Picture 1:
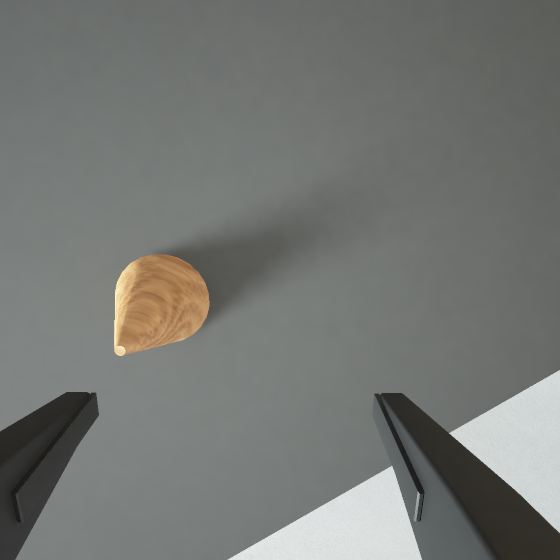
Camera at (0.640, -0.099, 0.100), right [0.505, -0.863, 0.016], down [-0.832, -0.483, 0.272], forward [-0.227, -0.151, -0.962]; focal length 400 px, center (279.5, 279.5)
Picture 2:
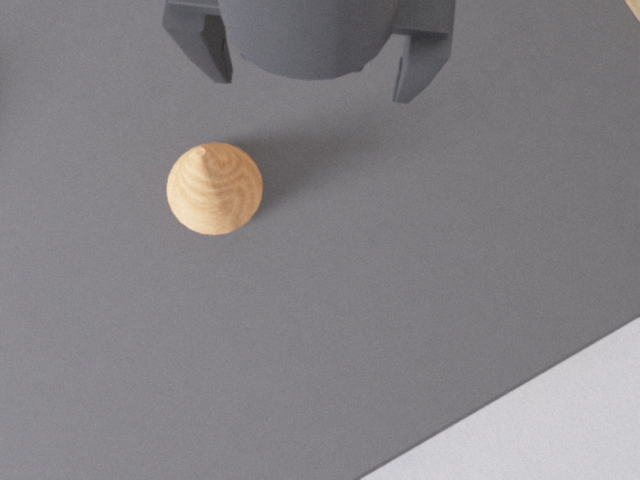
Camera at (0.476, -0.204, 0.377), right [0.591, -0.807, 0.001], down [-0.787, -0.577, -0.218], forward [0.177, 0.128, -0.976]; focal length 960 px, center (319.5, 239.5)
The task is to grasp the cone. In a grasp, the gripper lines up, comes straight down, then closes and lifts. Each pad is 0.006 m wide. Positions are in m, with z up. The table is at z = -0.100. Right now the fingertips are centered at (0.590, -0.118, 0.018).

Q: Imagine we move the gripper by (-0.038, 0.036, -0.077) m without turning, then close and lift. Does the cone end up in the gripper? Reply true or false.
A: true

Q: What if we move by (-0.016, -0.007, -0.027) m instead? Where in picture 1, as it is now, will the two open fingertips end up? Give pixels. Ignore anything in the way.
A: (137, 402) and (343, 402)

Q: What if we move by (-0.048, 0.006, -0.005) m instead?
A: (14, 519) and (253, 518)

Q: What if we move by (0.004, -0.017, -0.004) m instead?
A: (176, 412) and (433, 413)
